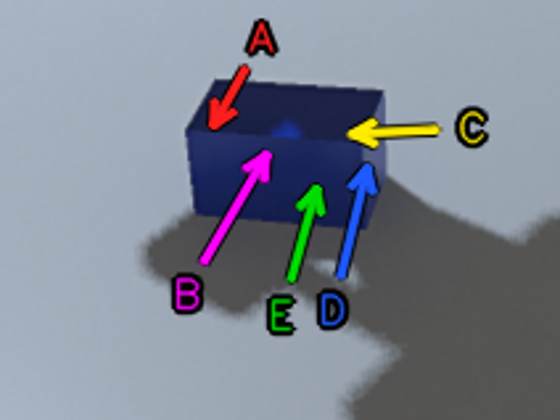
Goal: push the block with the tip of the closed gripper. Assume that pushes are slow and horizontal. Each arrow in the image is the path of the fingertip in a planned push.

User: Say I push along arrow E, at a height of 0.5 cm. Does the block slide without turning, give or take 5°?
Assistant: No.

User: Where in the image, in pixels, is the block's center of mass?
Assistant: (289, 152)

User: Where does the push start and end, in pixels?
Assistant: From (291, 278) to (316, 188)
